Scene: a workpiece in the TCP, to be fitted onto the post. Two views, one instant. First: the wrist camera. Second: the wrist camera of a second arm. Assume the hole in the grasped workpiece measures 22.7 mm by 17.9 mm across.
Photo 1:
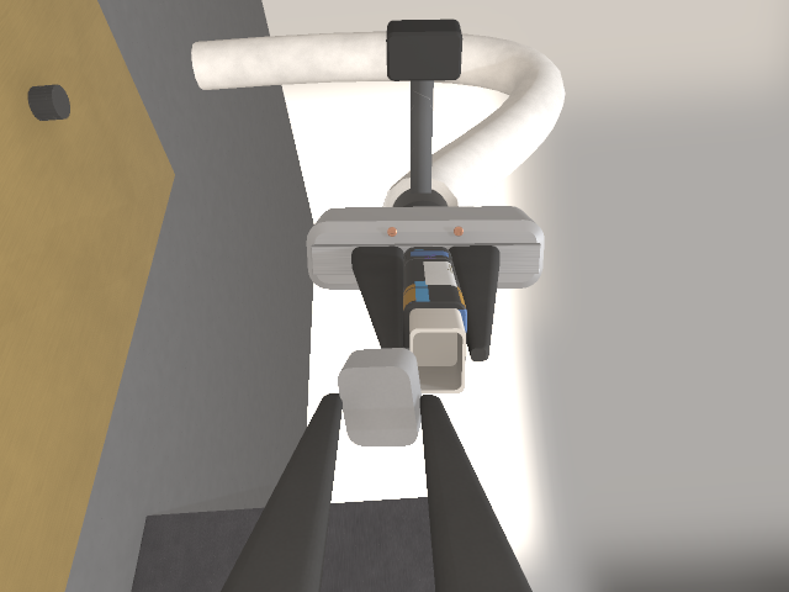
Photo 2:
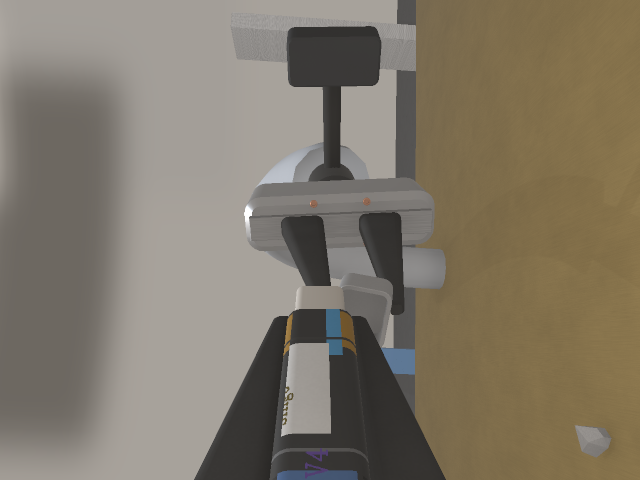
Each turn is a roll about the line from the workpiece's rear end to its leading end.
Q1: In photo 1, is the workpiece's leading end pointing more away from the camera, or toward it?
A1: away
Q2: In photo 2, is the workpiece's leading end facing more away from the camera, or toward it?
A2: toward
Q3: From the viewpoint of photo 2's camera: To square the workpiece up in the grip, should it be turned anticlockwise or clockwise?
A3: anticlockwise
